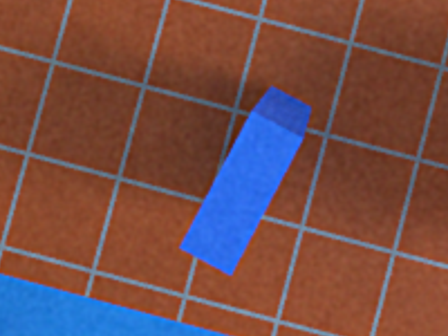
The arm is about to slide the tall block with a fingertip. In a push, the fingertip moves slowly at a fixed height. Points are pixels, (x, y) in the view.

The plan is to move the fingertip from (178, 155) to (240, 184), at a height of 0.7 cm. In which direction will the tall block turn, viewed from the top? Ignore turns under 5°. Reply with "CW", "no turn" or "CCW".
CCW
